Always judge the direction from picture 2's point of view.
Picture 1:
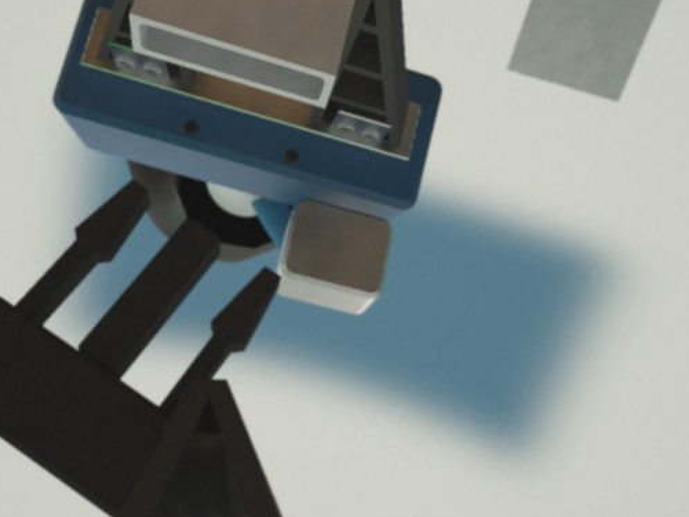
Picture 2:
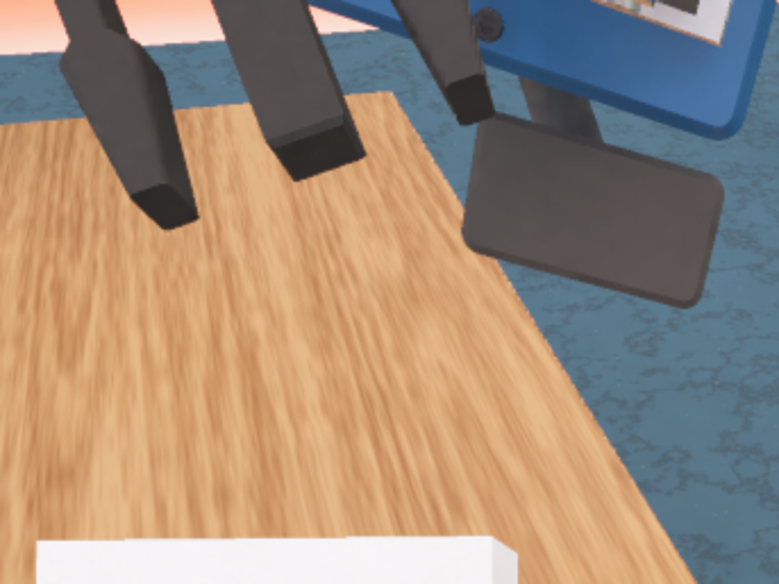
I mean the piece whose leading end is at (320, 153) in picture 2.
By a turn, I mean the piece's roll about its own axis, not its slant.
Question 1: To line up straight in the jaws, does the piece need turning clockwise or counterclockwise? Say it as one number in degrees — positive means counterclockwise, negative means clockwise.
-12
